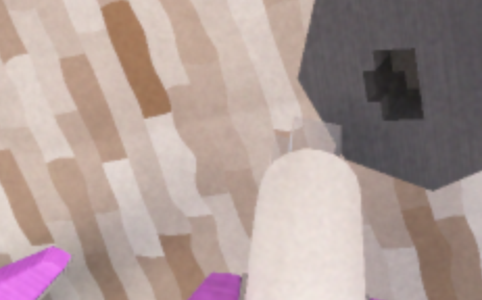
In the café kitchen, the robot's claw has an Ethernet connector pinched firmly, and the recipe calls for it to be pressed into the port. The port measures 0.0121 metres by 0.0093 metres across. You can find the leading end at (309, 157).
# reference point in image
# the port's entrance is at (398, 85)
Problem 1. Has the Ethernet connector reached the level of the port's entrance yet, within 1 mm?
No
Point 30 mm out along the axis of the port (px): (339, 159)
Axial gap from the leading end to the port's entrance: 29.8 mm
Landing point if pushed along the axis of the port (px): (371, 84)
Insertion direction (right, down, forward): [0.34, -0.46, 0.82]
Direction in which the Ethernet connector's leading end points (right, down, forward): [0.02, -0.47, 0.88]
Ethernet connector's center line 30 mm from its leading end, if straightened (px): (225, 257)

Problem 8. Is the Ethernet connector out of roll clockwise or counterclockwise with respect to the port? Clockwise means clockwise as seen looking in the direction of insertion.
Clockwise
